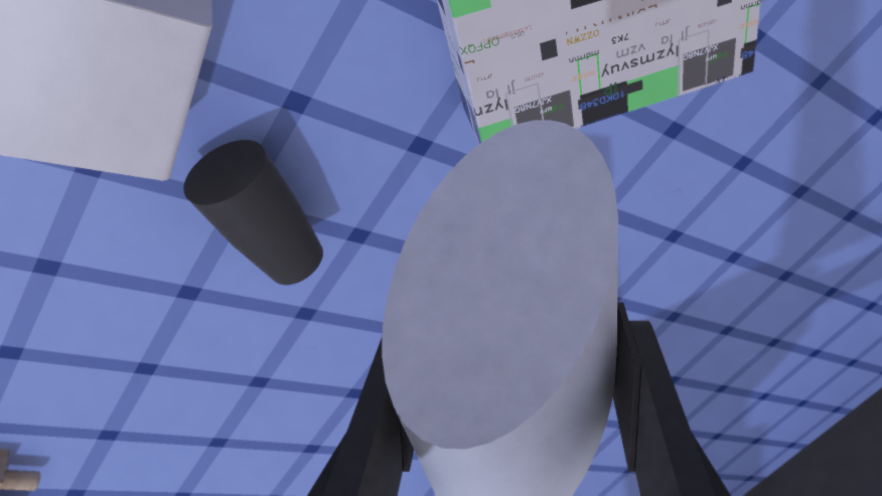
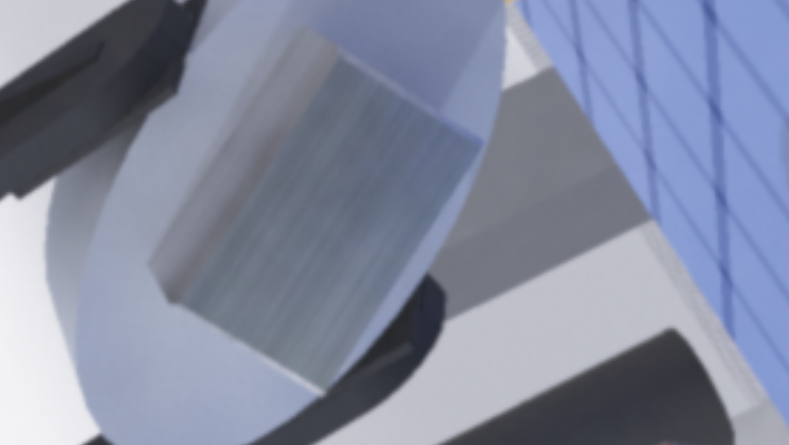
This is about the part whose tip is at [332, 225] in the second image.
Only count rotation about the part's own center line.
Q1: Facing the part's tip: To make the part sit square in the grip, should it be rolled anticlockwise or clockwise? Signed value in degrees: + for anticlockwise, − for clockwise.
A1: -14
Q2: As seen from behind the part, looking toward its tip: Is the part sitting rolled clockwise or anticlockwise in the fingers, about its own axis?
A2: Clockwise
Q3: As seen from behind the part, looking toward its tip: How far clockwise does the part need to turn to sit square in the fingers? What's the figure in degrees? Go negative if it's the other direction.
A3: -14
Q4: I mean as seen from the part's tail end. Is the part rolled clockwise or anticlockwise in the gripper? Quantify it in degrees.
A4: 14° clockwise
